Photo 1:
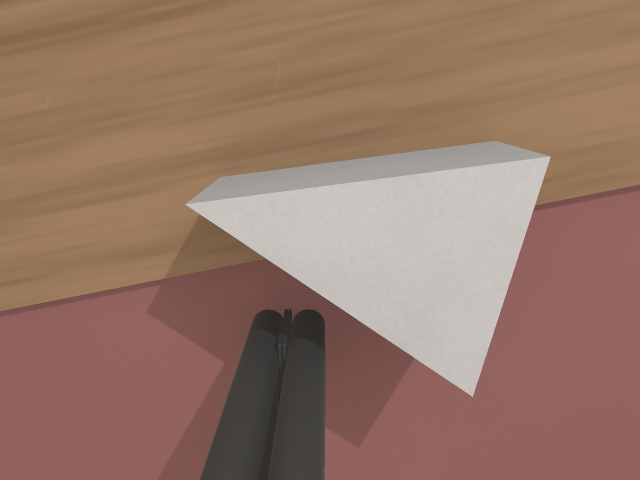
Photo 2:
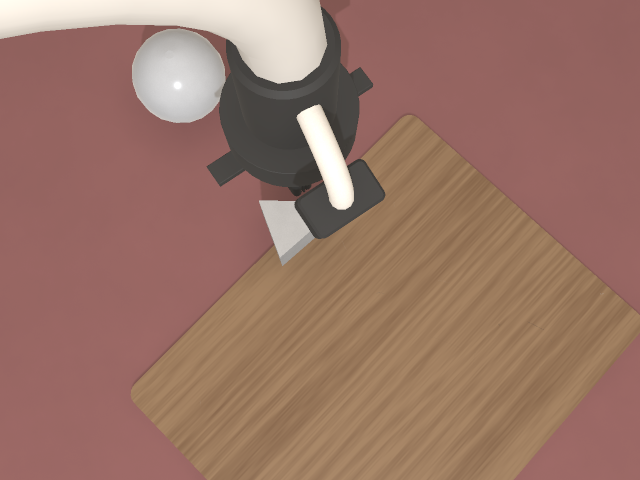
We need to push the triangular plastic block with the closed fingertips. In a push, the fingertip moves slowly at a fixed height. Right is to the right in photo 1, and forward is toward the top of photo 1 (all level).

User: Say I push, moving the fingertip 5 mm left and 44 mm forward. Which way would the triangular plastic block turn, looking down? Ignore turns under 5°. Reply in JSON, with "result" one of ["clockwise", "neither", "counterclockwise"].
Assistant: {"result": "clockwise"}

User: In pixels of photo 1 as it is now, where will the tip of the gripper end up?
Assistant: (264, 173)
